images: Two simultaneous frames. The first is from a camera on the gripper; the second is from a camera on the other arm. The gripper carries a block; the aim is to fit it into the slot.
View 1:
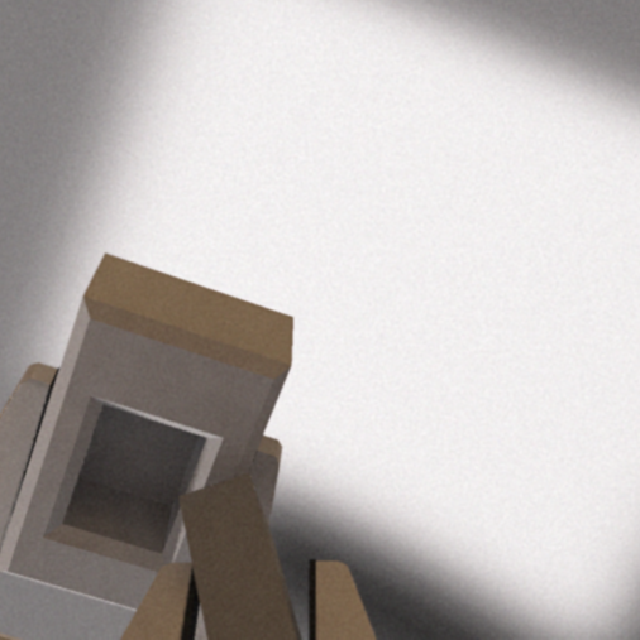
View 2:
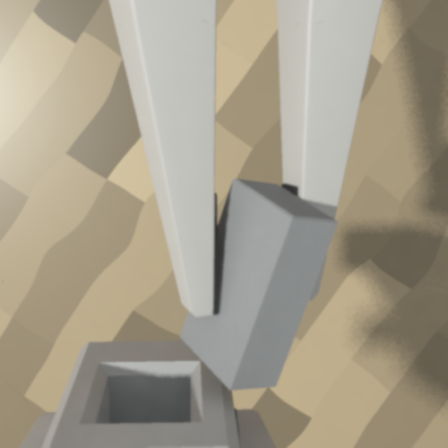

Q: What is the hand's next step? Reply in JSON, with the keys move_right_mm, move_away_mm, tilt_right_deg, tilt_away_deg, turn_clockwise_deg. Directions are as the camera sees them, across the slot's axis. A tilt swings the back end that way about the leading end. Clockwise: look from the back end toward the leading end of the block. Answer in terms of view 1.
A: {"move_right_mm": -15.1, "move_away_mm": 0.5, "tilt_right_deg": -17, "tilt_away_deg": -10, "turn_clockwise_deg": 34}

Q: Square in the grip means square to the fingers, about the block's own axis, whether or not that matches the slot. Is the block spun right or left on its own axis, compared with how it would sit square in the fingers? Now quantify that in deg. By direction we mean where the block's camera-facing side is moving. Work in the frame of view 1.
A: left, 11 degrees
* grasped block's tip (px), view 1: (227, 519)
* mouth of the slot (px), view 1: (131, 488)
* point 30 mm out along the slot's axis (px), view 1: (92, 627)
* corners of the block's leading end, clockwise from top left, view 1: (178, 494), (249, 470), (274, 542), (207, 565)
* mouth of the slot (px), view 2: (145, 389)
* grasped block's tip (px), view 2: (226, 362)
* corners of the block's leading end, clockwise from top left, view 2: (179, 338), (223, 337), (275, 388), (229, 391)
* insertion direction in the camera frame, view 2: [0.02, 0.99, 0.13]
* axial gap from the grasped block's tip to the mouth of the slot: 4 mm
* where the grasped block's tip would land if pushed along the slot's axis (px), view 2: (226, 382)
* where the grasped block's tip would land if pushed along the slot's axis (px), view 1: (229, 504)

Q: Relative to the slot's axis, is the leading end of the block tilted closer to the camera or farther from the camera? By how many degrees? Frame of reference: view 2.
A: farther, 7 degrees

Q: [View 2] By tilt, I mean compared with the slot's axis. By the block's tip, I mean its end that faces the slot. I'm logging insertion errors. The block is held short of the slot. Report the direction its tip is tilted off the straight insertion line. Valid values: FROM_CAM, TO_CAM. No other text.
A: FROM_CAM

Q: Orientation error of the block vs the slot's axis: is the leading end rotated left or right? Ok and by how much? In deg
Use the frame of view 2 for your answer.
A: left, 18 degrees

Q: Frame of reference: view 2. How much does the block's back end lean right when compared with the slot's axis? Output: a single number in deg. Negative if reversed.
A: +18
